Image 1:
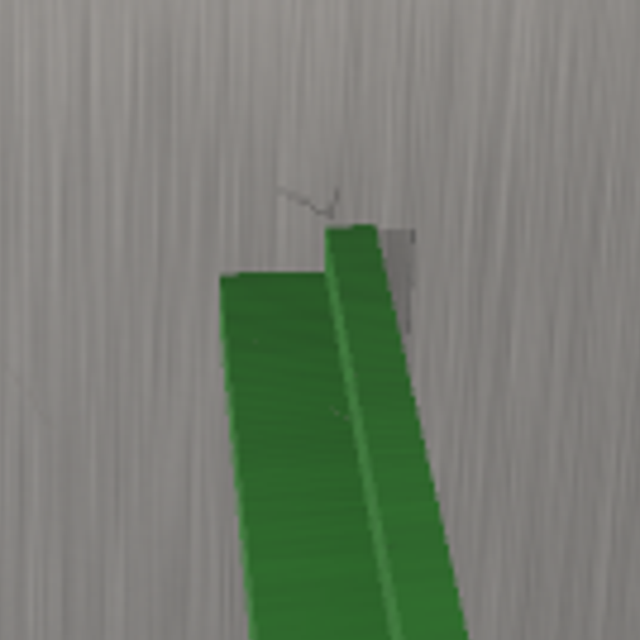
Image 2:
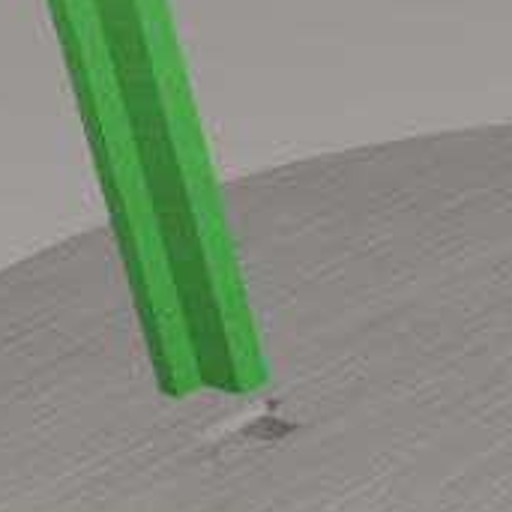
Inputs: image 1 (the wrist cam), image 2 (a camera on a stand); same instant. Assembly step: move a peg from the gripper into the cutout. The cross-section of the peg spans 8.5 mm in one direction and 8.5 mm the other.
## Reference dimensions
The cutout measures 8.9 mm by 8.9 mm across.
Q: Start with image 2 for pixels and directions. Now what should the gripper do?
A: Shift the peg 1.6 mm to the right and 4.2 mm further from the camera. Then push it straight in.
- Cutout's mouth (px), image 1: (334, 298)
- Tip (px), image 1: (296, 296)
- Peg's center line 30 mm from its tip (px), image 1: (344, 603)
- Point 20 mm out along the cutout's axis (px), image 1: (367, 478)
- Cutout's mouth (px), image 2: (256, 425)
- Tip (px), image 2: (226, 380)
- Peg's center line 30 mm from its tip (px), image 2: (136, 57)
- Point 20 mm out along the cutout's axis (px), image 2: (201, 222)
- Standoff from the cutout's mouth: 6.7 mm
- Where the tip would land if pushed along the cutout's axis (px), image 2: (244, 448)
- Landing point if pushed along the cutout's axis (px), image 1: (288, 243)

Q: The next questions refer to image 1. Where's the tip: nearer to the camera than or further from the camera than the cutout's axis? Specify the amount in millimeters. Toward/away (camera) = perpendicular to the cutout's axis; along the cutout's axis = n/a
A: Nearer, 4.0 mm

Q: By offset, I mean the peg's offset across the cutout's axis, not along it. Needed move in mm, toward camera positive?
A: -4.0 mm

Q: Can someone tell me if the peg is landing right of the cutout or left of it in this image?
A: It's landing left of it.

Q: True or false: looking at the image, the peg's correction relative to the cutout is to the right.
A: True
